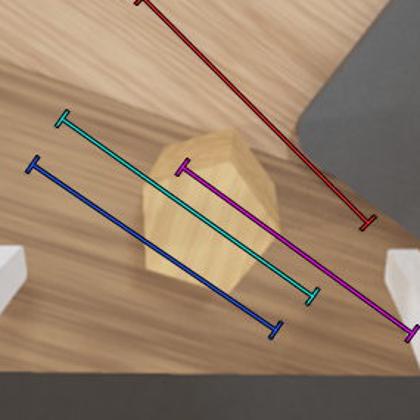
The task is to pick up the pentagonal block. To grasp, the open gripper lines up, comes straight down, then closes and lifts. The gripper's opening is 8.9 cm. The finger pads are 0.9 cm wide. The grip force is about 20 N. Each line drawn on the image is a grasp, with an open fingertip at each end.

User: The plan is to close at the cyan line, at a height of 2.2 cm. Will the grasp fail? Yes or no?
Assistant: No
